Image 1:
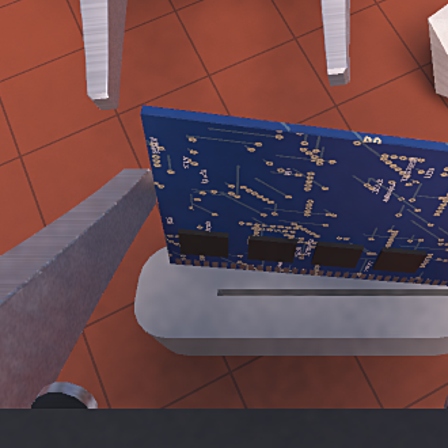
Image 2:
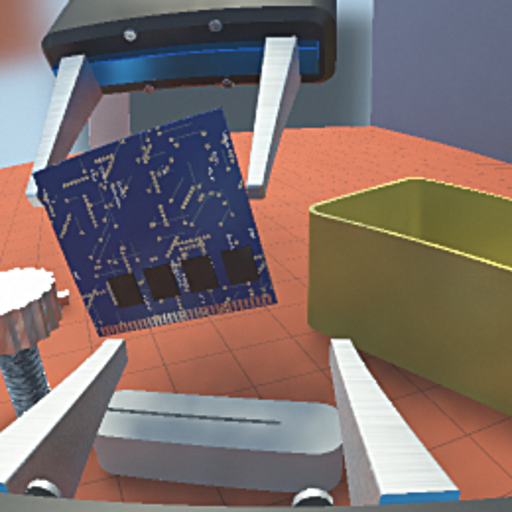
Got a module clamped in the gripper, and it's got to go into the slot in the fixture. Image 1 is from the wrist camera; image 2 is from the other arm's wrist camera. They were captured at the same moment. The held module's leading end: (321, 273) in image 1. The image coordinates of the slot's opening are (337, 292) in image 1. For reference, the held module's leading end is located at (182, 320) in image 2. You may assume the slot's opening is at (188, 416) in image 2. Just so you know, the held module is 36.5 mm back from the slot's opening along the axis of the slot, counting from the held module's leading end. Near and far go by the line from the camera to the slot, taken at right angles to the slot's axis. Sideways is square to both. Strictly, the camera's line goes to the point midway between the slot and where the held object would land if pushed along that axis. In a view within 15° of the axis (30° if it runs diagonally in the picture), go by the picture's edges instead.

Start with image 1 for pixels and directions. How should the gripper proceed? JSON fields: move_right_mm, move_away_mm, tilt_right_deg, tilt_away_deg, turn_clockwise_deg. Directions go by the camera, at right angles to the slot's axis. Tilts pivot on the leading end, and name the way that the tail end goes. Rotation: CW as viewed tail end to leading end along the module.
{"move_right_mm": 2.3, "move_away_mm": 7.1, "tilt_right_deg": -13, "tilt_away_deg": 5, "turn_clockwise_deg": 0}
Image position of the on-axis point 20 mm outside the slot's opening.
(329, 267)
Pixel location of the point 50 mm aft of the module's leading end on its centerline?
(353, 179)
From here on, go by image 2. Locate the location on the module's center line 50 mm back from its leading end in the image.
(133, 184)
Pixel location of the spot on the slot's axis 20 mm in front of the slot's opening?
(182, 372)
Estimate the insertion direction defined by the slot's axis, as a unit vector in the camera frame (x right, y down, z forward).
[0.01, 0.85, 0.53]
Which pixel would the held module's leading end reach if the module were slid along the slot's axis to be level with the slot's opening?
(192, 404)
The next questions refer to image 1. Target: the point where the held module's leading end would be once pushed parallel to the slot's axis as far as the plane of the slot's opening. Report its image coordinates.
(337, 317)
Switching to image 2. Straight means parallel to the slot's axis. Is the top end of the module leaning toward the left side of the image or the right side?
Left side
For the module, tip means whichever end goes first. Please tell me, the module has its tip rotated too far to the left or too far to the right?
Too far to the right.
